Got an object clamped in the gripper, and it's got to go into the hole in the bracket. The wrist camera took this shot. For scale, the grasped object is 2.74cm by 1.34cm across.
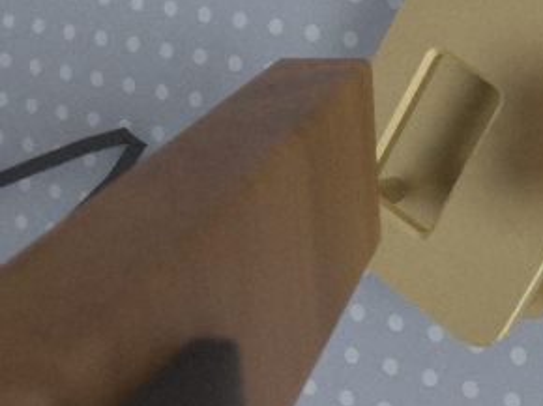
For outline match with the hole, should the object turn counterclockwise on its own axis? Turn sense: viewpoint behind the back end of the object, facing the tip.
No
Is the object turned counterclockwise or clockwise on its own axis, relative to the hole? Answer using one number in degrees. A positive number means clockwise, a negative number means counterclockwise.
-30
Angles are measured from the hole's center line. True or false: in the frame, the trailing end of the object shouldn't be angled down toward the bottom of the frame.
True
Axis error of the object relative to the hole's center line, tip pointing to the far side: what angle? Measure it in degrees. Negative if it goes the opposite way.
+19
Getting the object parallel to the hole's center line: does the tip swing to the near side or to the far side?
Near side
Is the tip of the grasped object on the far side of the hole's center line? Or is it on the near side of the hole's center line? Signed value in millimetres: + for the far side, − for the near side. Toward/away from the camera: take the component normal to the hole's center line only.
-1
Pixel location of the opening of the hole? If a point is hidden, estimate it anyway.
(428, 144)
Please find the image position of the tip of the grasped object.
(329, 153)
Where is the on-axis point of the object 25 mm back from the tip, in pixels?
(280, 213)
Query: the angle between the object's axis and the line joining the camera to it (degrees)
21
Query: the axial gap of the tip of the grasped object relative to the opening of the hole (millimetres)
29
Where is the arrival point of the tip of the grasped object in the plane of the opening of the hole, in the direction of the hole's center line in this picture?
(431, 138)
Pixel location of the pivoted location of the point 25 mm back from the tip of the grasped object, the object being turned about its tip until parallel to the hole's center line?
(208, 170)
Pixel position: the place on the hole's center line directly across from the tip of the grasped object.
(327, 159)
